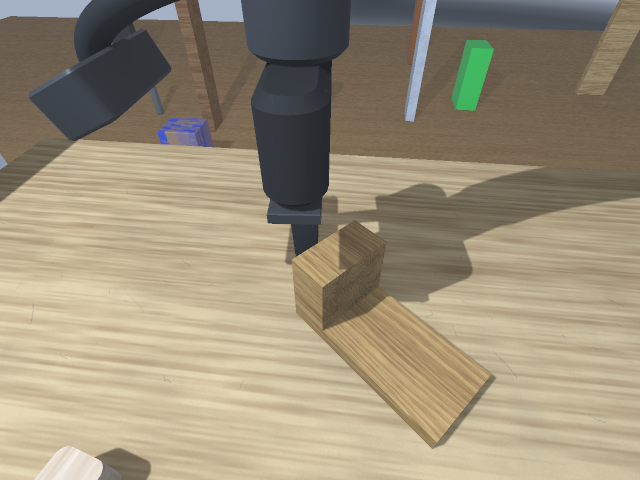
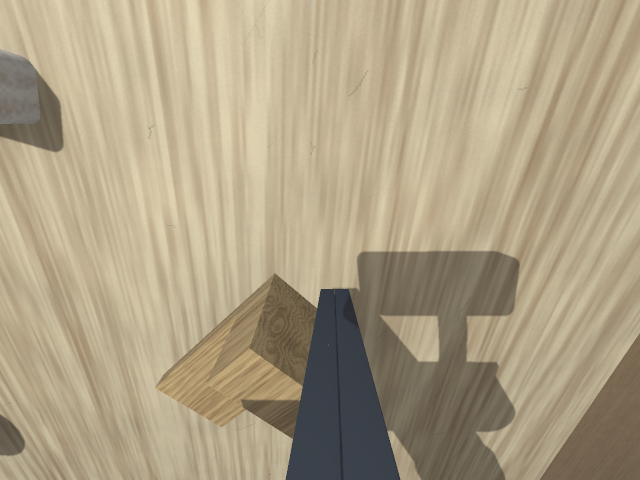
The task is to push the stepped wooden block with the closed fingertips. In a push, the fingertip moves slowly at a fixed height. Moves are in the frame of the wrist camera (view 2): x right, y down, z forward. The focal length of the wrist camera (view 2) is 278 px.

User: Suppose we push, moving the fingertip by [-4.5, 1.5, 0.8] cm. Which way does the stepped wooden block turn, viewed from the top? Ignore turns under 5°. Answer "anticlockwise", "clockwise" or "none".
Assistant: anticlockwise

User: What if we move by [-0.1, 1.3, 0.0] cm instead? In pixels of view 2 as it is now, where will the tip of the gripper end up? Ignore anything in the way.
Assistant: [333, 324]
